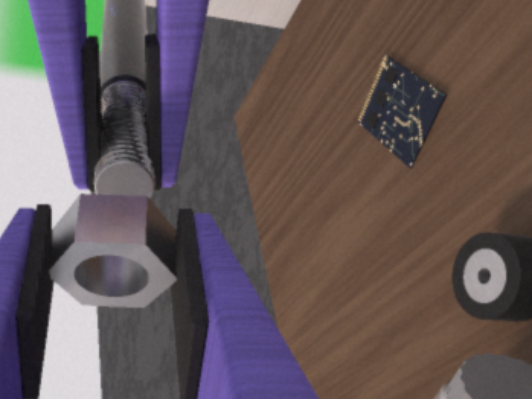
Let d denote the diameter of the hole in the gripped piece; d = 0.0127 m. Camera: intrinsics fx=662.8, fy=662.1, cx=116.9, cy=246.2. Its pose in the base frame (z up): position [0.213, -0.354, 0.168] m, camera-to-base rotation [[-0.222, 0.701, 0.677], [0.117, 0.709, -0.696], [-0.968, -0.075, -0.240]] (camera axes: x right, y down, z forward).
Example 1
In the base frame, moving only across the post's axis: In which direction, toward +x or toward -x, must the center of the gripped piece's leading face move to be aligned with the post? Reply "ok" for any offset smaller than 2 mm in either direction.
ok

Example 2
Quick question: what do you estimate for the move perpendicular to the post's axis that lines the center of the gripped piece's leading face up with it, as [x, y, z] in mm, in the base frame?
[-1.4, 0.1, -1.4]

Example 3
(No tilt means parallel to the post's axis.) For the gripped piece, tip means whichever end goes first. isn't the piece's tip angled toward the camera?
yes

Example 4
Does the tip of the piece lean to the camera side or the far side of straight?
It leans to the camera side, by 17°.

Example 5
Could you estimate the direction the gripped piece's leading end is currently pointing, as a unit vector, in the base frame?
[-0.18, -0.97, -0.14]

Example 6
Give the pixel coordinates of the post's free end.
(124, 188)

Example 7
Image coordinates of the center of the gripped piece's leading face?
(115, 229)

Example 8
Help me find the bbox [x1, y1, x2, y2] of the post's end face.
[94, 161, 154, 212]

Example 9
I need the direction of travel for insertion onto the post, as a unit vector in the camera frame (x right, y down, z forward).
[0.01, -0.60, 0.80]

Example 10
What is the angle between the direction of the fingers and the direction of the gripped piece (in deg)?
17 deg

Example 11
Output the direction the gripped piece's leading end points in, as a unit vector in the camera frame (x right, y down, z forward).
[0.06, -0.81, 0.59]

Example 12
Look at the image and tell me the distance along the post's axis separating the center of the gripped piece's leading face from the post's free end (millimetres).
12.0 mm

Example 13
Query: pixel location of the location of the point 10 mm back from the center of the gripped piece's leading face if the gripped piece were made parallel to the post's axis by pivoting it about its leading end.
(114, 264)

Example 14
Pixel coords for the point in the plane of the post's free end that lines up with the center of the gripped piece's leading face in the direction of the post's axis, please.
(116, 192)
